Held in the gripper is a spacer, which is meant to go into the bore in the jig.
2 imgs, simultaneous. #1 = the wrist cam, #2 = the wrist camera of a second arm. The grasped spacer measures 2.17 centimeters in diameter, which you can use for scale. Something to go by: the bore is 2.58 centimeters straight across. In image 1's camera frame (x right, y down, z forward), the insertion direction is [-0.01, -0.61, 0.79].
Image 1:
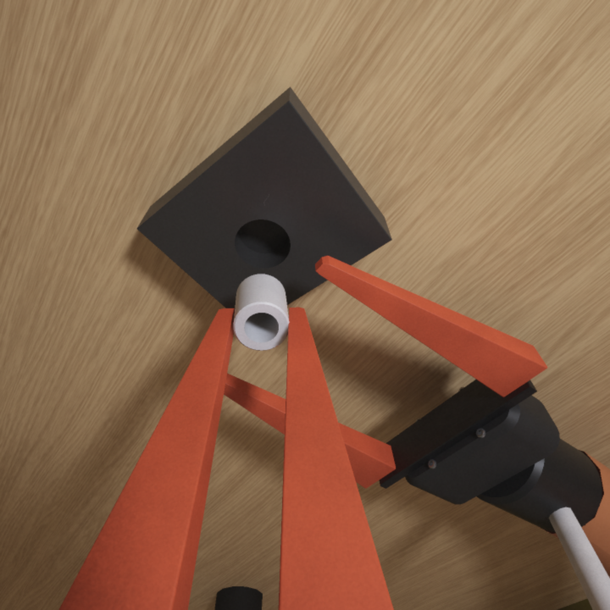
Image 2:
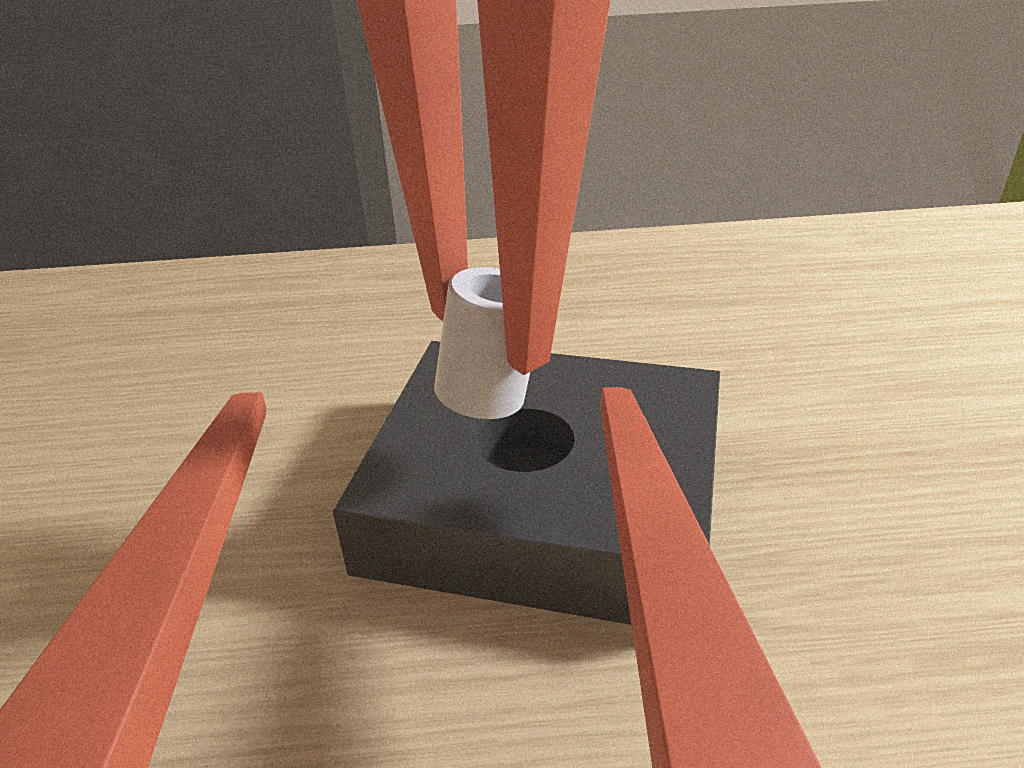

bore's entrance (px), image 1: (262, 244)
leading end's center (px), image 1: (261, 296)
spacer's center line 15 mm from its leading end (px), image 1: (261, 312)
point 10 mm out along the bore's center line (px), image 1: (261, 256)
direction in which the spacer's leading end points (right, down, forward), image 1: [-0.10, -0.45, 0.89]
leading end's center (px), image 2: (479, 391)
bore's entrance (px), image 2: (525, 438)
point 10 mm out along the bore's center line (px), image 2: (524, 408)
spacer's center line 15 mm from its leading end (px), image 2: (489, 337)
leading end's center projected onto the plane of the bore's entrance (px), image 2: (484, 461)
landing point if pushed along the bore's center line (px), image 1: (264, 269)
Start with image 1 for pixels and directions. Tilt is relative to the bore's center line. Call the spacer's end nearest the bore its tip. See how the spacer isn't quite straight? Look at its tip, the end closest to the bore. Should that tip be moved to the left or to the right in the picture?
Right
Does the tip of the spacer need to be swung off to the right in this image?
Yes.
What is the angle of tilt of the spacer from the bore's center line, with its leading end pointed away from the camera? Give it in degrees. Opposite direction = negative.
12
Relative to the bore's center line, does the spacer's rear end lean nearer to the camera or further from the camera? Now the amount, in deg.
nearer, 12 degrees
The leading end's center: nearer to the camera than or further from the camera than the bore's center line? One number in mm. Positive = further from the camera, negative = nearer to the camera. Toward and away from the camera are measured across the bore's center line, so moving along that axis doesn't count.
13
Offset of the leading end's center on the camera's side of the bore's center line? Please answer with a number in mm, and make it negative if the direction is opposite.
-13
